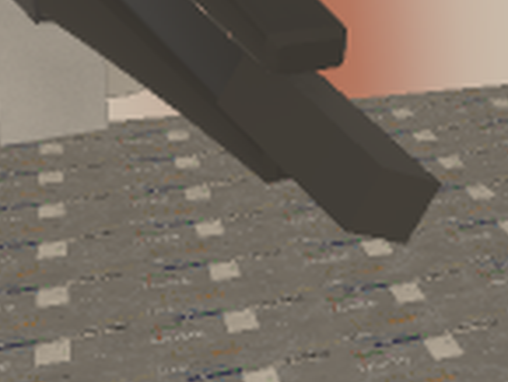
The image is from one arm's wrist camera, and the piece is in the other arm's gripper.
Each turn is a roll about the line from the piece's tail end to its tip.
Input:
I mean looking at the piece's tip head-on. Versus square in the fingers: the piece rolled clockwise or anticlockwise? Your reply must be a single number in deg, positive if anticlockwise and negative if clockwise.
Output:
-28

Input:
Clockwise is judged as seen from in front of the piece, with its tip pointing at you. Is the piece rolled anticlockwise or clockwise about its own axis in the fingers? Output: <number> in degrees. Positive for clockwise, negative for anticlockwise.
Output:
+28

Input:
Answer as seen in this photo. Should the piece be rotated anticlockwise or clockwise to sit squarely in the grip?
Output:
anticlockwise
